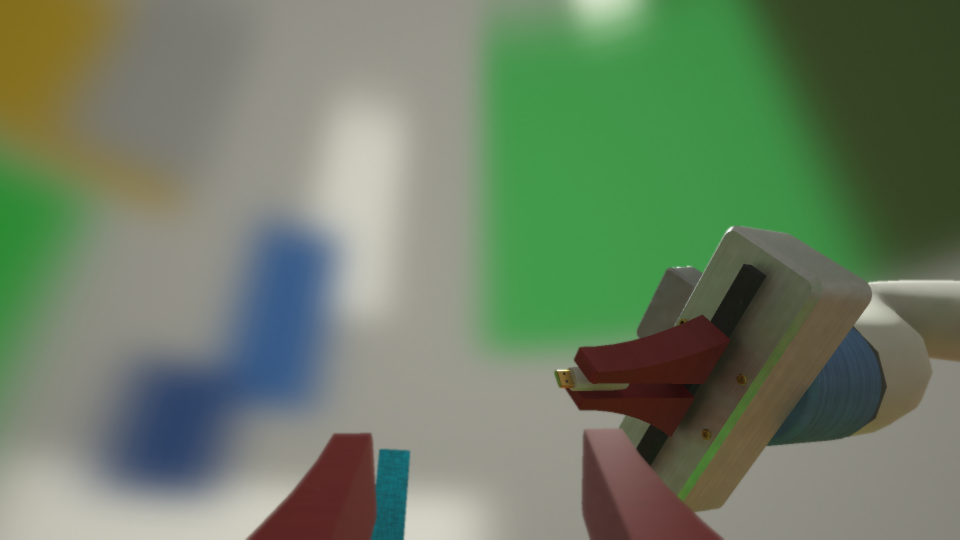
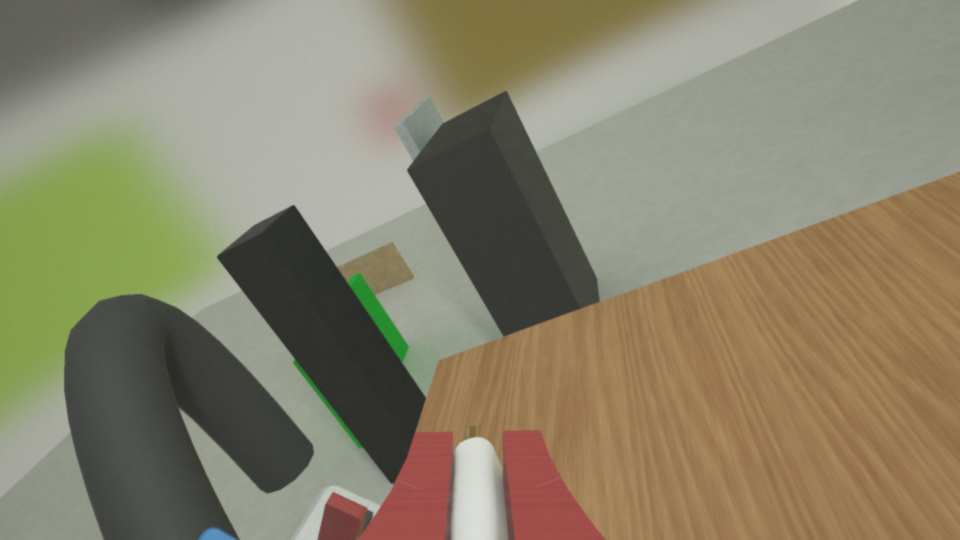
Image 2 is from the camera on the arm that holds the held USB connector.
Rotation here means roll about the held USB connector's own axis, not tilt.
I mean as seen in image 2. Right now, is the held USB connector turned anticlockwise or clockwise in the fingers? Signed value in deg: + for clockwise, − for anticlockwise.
-20
